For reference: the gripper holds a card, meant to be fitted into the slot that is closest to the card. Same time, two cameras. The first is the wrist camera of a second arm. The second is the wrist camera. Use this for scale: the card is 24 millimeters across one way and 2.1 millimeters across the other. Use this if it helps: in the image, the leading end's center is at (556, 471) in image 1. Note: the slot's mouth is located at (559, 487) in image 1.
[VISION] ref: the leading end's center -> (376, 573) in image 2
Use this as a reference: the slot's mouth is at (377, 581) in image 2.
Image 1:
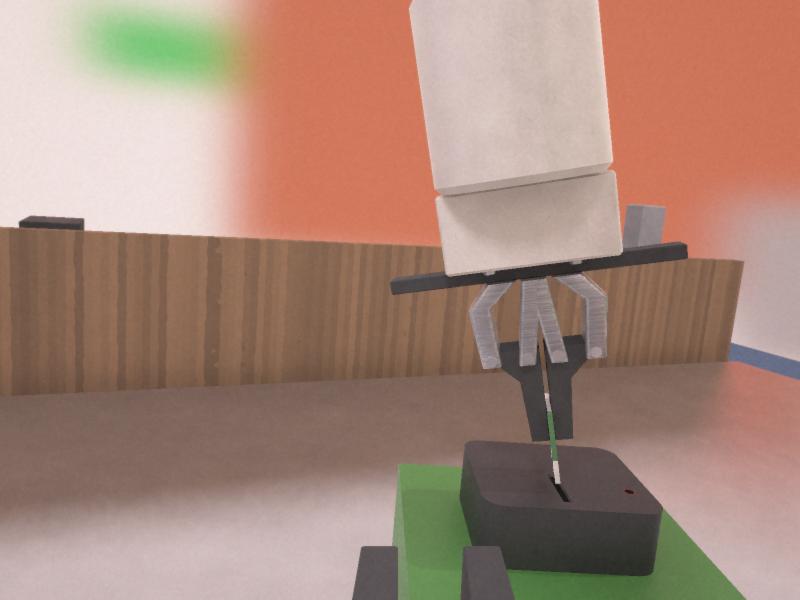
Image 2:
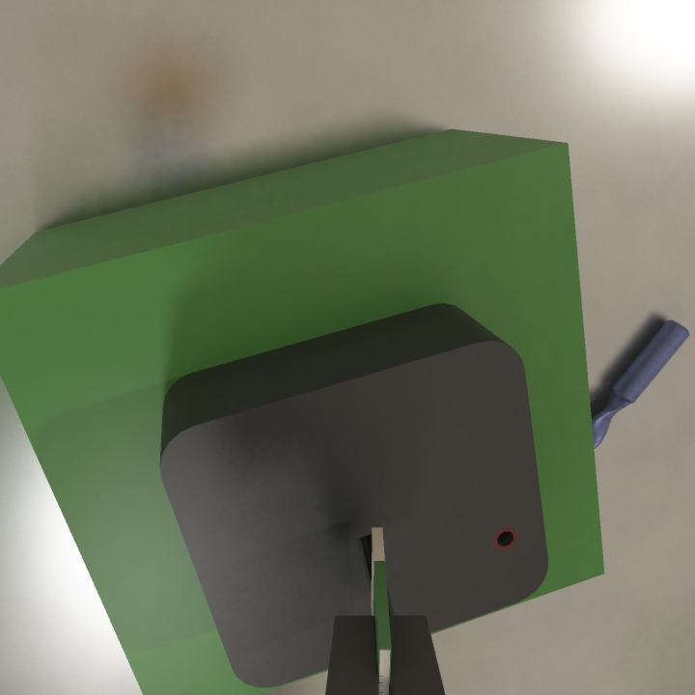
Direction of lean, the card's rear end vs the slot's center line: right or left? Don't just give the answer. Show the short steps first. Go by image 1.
Leading end at (556, 471)
30 mm back along its center line: (548, 407)
If it were straight, that would be at (564, 406)
The difference has a component of 15.4 px left
At about 2.38 px/mm, that's 15.4 / 2.38 = 6.5 mm
Its rear end leans asin(6.5 / 30) = 13° that way, so its leading end points right
So: Left
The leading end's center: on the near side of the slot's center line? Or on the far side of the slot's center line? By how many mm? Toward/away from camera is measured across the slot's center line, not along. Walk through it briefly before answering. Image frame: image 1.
Image 1: leading end at (556, 471), slot at (559, 487)
Image 2: leading end at (376, 573), slot at (377, 581)
Let g be the gap along the axis, d the offset away from image 1's camera, and s the offset to the right in image 1
s ≈ -2.3 mm
In image 1 it looks 6.8 mm out along the axis: 0.91 g + 0.4 d = 6.8
In image 2 it looks -1.7 mm out along the axis: 0.66 g - 0.68 d + 0.32 s = -1.7
Solving: g = 4.8 mm, d = 6.1 mm
So: 6.1 mm to the far side
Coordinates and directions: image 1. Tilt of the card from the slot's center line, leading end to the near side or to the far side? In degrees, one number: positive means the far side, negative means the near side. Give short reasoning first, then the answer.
Leading end at (556, 471)
30 mm back along its center line: (548, 407)
If it were straight, that would be at (564, 406)
The difference has a component of 1.5 px to the near side
At about 0.69 px/mm, that's 1.5 / 0.69 = 2.2 mm
Its rear end leans asin(2.2 / 30) = 4° that way, so its leading end points to the far side
So: 4
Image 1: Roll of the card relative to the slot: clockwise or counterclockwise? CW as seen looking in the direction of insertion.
Clockwise
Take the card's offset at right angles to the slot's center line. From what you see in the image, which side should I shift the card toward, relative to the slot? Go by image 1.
The right
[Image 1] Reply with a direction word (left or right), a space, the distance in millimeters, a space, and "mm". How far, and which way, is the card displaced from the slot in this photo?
left 2.3 mm
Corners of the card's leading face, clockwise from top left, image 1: (552, 459), (556, 459), (560, 483), (555, 484)
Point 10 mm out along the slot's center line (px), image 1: (562, 466)
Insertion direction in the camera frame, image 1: [-0.08, 0.98, 0.16]
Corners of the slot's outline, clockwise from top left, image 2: (360, 539), (372, 535), (392, 621), (382, 625)
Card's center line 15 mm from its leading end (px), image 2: (379, 626)
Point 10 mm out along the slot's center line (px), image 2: (389, 612)
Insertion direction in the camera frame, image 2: [-0.22, -0.33, 0.92]
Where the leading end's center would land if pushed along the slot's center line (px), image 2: (370, 559)
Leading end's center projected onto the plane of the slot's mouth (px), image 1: (554, 481)
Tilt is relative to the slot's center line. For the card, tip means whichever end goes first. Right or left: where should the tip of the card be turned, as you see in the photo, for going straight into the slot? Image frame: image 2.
left
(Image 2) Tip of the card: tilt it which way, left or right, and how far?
13° to the left
